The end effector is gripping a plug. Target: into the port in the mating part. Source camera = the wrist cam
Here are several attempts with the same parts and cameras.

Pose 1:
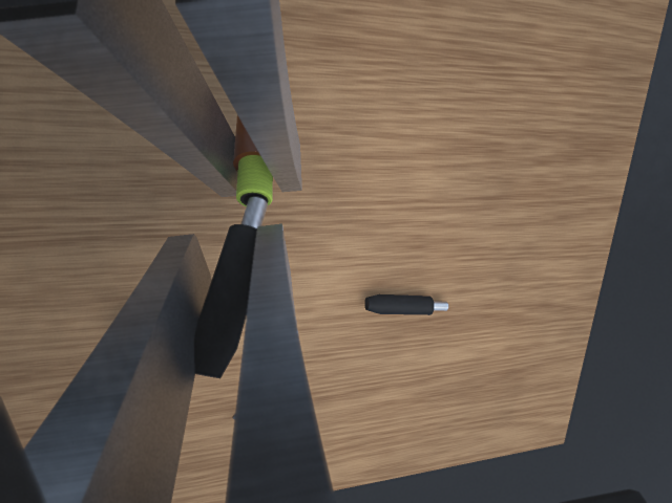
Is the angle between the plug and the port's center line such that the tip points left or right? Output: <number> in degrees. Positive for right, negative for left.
12
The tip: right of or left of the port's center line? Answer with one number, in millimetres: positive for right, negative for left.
1.3
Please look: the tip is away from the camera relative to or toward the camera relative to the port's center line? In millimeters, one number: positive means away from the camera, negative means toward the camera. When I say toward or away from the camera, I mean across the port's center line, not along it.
-1.1
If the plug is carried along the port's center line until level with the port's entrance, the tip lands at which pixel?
[259, 198]
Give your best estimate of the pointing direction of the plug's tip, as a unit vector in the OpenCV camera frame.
[0.16, -0.90, 0.41]
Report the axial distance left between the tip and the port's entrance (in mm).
0.6 mm

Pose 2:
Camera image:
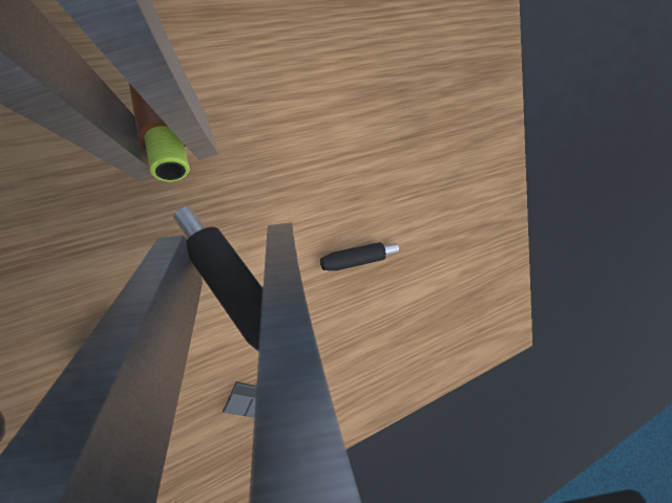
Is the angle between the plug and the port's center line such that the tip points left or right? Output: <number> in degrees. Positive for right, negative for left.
-19
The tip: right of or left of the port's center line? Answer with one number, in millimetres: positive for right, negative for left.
0.6
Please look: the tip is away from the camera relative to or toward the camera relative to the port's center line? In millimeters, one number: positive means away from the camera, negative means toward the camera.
2.1
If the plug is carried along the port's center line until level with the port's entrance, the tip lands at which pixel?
[173, 175]
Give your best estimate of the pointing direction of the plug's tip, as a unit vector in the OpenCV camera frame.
[-0.63, -0.73, 0.27]
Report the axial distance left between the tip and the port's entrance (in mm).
12.5 mm

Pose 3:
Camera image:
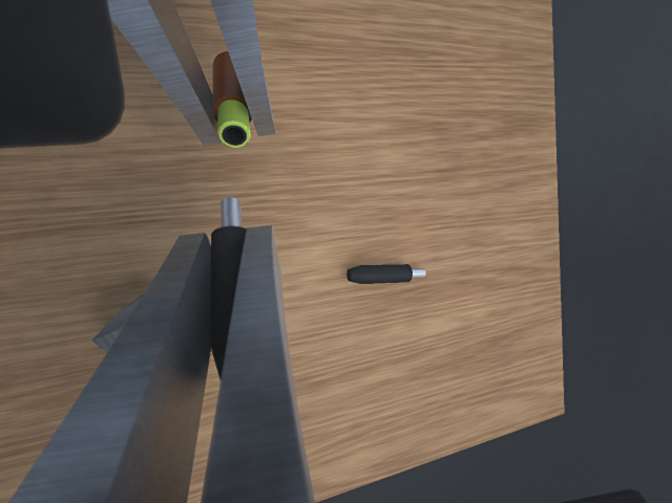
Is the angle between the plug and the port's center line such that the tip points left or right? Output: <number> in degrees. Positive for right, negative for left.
1
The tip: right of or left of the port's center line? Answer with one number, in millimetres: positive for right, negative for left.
-2.0
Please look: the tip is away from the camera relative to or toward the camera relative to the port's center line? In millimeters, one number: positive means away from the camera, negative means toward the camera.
1.0
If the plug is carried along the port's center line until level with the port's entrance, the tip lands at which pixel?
[228, 137]
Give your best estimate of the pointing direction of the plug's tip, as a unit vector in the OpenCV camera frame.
[-0.14, -0.91, 0.39]
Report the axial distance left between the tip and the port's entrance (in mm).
27.7 mm

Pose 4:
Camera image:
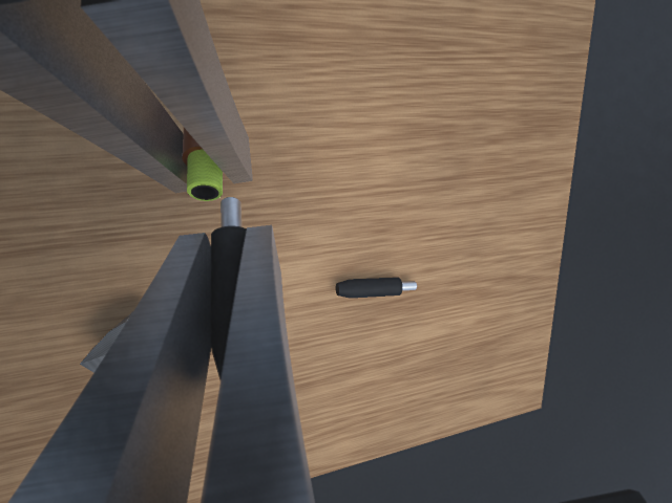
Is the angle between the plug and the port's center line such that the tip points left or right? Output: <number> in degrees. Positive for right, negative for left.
0
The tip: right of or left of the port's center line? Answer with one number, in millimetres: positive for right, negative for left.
7.1
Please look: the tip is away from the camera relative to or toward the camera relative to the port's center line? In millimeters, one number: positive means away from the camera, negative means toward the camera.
-6.6
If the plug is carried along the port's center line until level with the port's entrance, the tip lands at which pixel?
[230, 181]
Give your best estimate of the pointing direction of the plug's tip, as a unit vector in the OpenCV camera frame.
[-0.14, -0.91, 0.39]
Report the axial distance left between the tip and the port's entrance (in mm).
6.6 mm

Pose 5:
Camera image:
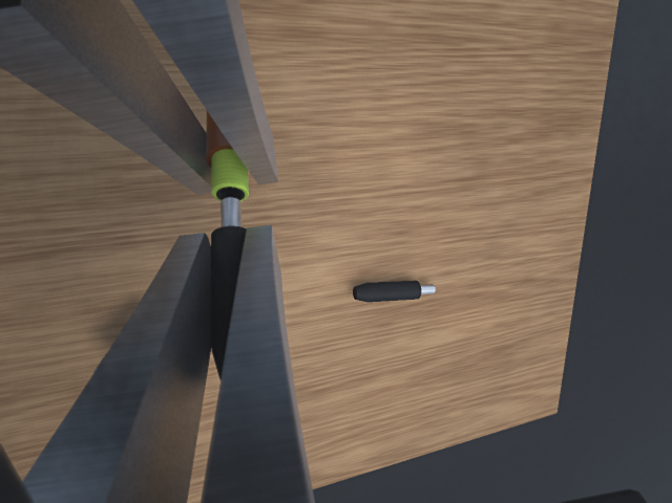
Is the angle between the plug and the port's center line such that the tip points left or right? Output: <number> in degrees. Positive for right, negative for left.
0
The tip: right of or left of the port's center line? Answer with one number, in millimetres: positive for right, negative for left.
0.0
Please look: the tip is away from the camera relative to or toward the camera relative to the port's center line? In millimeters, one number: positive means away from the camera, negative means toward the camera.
0.0
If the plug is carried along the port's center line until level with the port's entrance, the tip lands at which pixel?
[230, 194]
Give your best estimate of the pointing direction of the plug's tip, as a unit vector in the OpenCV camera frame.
[-0.14, -0.91, 0.39]
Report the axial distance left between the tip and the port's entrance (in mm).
2.0 mm
